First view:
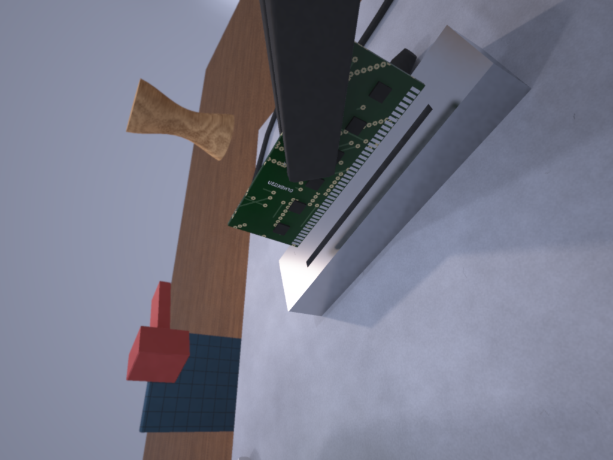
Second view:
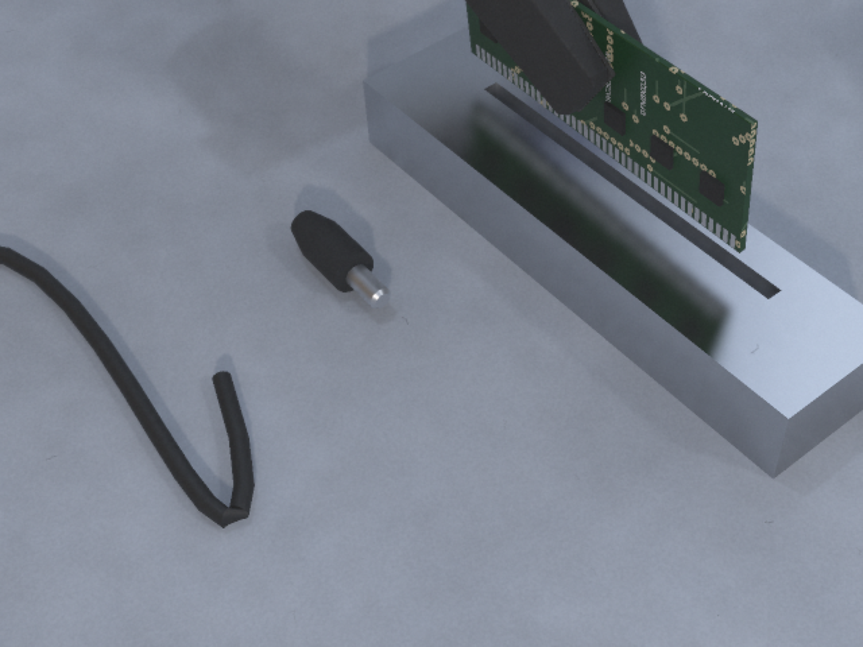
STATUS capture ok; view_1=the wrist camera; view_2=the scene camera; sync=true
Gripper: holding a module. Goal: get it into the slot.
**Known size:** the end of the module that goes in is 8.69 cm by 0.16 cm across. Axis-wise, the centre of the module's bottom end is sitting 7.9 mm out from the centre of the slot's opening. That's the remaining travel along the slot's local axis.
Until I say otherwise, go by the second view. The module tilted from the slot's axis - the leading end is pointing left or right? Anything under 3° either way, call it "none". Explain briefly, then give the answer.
Leading end at (596, 143)
30 mm back along its center line: (594, 31)
If it were straight, that would be at (603, 28)
The difference has a component of 9.4 px left
At about 5.05 px/mm, that's 9.4 / 5.05 = 1.9 mm
Its tail end leans asin(1.9 / 30) = 4° that way, so its leading end points right
Final answer: right
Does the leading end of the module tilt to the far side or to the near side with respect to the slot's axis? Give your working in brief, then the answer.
Leading end at (596, 143)
30 mm back along its center line: (594, 31)
If it were straight, that would be at (603, 28)
The difference has a component of 3.6 px to the near side
At about 3.02 px/mm, that's 3.6 / 3.02 = 1.2 mm
Its tail end leans asin(1.2 / 30) = 2° that way, so its leading end points to the far side
Final answer: far side
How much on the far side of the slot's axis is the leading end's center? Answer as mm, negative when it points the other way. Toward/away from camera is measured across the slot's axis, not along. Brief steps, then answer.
The second view: leading end at (596, 143), slot at (620, 181)
The first view: leading end at (351, 178), slot at (359, 197)
Let g be the gap along the axis, d the offset away from the second view's camera, and s the offset to the right in the second view
s ≈ -5.7 mm
In the second view it looks 7.9 mm out along the axis: 0.74 g + 0.67 d + 0.01 s = 7.9
In the first view it looks 5.5 mm out along the axis: 0.83 g - 0.54 d - 0.12 s = 5.5
Solving: g = 7.9 mm, d = 3.2 mm
Final answer: 3.2
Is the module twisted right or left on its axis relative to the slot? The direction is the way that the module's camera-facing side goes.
left
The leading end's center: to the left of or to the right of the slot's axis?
left
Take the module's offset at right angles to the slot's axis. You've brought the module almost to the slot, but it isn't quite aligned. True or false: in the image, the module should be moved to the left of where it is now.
False
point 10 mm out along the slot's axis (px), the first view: (339, 191)
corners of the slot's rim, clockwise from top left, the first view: (428, 103), (432, 109), (307, 268), (305, 261)
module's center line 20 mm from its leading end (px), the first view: (308, 160)
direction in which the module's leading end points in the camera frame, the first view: [0.86, 0.29, 0.43]
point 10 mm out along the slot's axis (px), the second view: (623, 146)
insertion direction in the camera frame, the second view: [0.05, 0.66, 0.75]
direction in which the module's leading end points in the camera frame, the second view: [0.11, 0.64, 0.76]
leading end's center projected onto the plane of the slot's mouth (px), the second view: (595, 170)
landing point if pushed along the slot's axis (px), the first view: (366, 183)
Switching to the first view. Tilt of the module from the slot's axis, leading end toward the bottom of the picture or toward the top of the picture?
down
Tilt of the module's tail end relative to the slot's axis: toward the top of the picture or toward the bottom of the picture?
up
